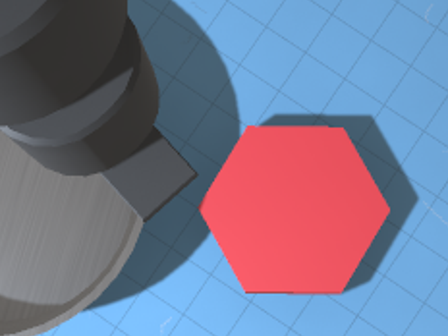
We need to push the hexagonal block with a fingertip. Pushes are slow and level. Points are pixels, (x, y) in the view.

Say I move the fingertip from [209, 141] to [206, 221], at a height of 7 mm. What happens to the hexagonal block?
It slides, and turns counterclockwise by about 20° (seen from above).
